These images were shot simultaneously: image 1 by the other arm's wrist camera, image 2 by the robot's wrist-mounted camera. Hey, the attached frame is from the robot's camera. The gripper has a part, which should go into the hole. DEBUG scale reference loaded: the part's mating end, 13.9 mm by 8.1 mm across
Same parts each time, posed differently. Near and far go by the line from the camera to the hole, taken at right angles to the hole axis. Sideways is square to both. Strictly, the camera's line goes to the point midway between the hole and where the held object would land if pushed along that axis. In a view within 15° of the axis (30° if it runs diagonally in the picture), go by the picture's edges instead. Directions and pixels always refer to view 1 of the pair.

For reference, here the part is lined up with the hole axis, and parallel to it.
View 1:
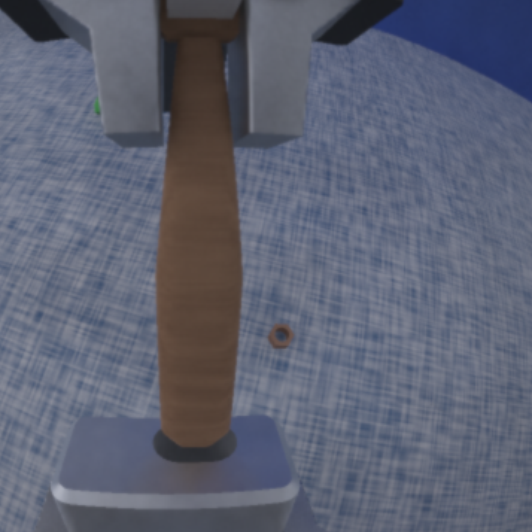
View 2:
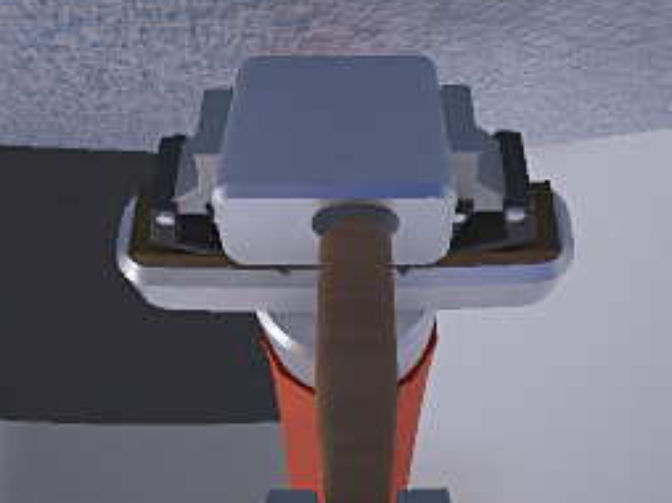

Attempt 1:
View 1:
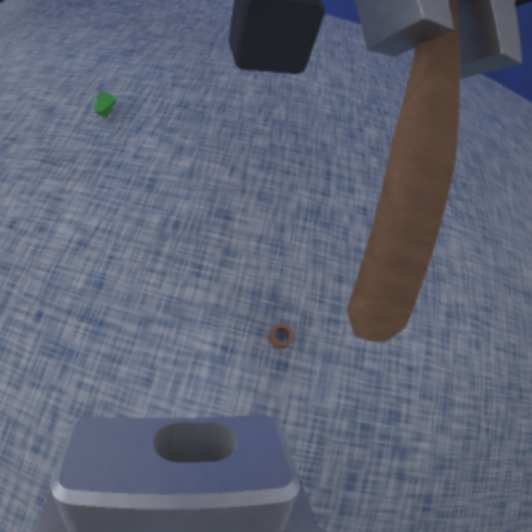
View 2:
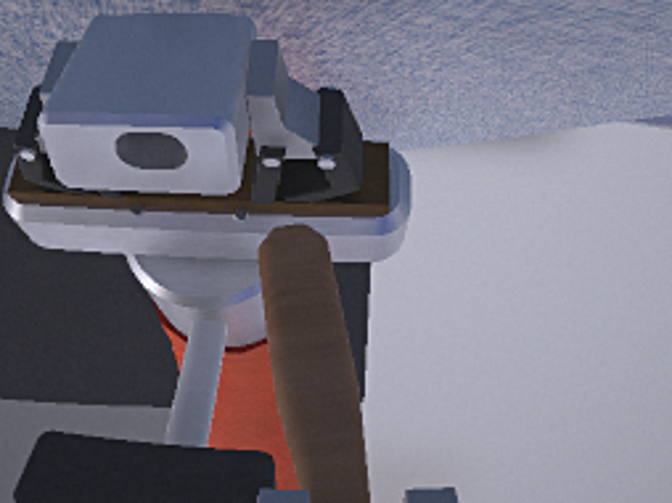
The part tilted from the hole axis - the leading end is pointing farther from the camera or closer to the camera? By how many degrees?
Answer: closer, 5°

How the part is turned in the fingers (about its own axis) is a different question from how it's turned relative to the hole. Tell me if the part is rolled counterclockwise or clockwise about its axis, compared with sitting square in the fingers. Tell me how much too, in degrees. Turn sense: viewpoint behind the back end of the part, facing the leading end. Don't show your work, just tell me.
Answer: 0°

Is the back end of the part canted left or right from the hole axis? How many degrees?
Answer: right, 9°

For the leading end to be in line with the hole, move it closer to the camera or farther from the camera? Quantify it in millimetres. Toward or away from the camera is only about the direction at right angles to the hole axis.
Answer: closer, 13.4 mm
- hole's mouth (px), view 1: (195, 441)
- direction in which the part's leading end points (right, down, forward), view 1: [-0.17, 0.93, 0.34]

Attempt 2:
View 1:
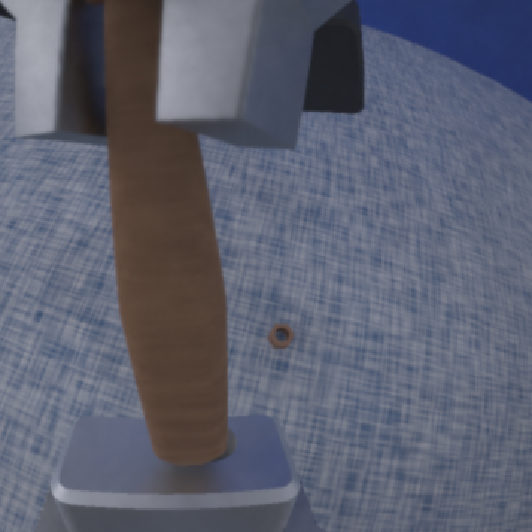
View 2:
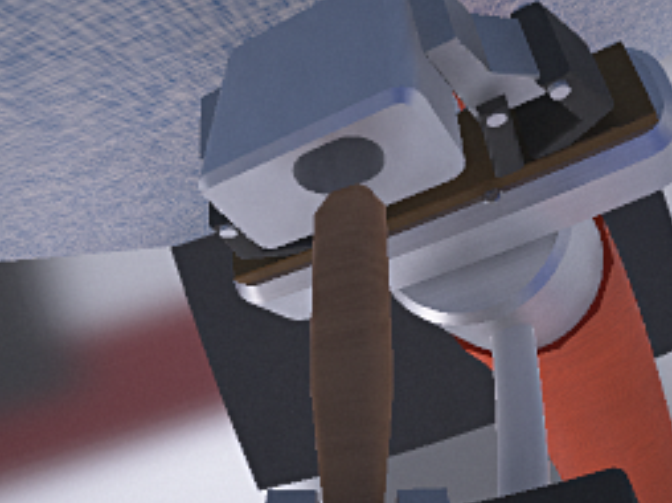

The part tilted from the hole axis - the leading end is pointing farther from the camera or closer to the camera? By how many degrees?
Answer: farther, 10°

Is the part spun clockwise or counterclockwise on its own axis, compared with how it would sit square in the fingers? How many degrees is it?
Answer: counterclockwise, 29°

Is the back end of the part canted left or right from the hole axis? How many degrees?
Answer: left, 4°

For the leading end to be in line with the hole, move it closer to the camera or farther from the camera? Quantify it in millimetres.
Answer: farther, 5.6 mm
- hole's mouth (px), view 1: (195, 441)
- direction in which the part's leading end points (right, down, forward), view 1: [0.10, 0.86, 0.51]

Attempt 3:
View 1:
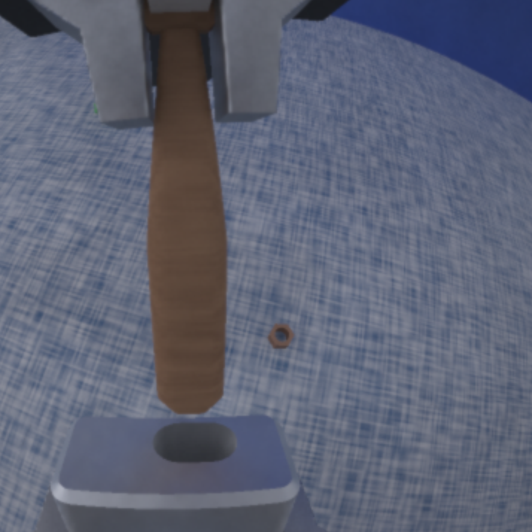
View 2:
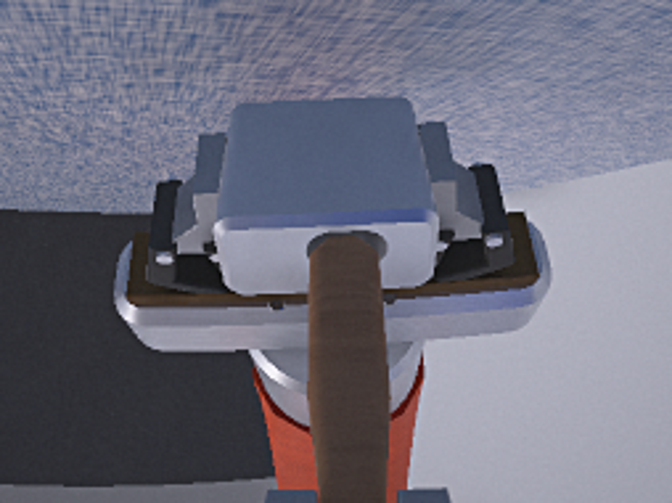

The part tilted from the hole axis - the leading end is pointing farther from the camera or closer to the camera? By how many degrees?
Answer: 0°

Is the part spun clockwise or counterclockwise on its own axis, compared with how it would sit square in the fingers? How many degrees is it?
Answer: 0°

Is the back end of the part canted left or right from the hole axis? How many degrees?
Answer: left, 2°

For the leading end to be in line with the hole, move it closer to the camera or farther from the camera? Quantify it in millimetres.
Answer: closer, 6.3 mm
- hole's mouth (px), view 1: (195, 441)
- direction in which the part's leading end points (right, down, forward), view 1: [0.04, 0.93, 0.36]

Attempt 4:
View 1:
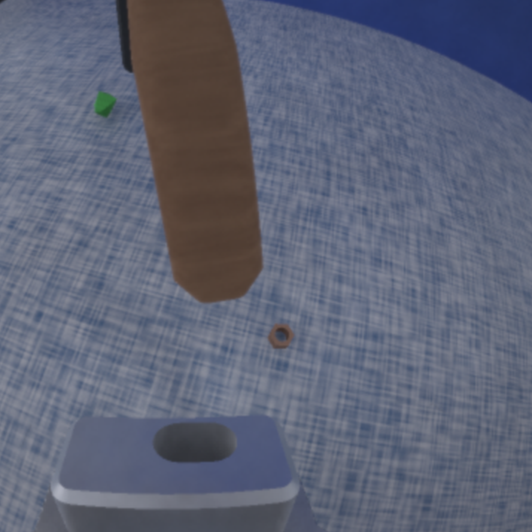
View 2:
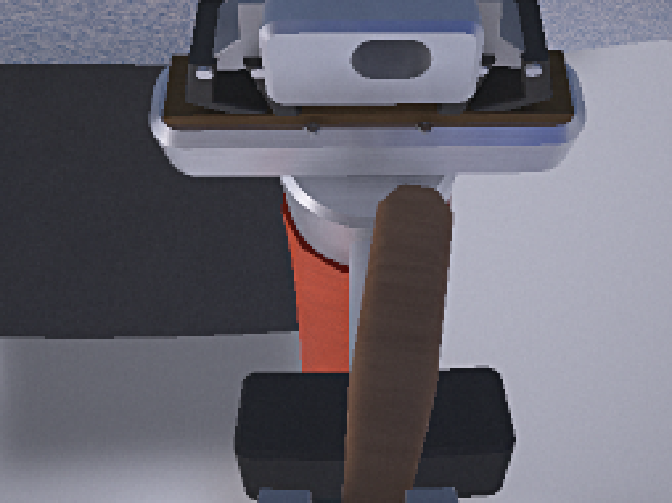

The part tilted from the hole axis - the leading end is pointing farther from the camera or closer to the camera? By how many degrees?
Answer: farther, 6°

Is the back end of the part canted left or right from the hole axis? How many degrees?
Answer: left, 9°

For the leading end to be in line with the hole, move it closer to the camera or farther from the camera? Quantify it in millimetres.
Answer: farther, 1.1 mm
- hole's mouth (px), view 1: (195, 441)
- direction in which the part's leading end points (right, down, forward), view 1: [0.17, 0.88, 0.44]

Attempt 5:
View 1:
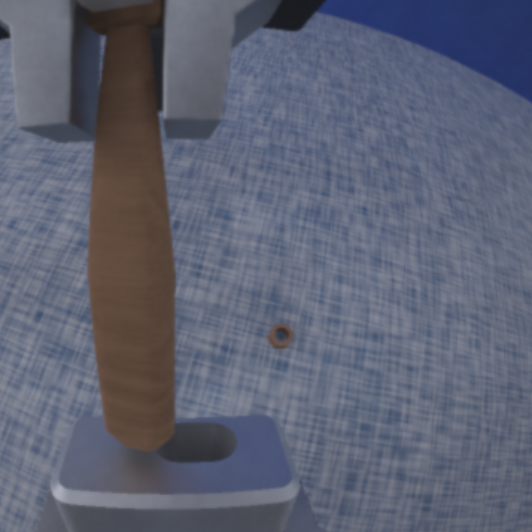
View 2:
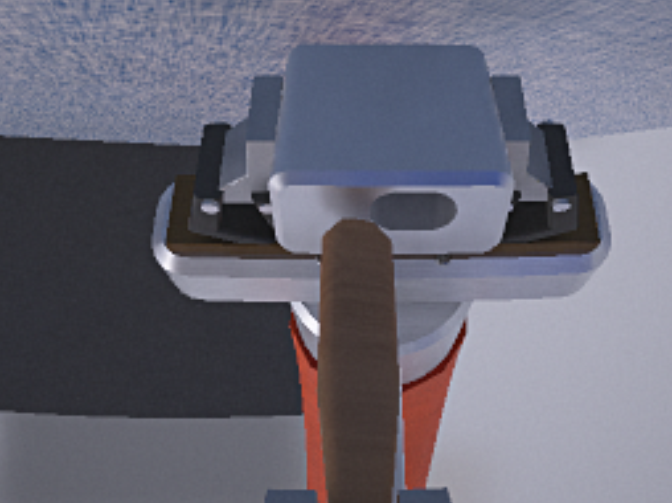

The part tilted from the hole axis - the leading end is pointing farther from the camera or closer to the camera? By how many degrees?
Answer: 0°

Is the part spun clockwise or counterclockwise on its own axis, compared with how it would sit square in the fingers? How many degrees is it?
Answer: clockwise, 16°

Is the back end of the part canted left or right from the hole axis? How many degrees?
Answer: right, 1°

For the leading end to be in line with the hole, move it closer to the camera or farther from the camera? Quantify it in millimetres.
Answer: farther, 1.6 mm
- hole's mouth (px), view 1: (195, 441)
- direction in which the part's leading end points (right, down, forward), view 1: [0.00, 0.94, 0.35]
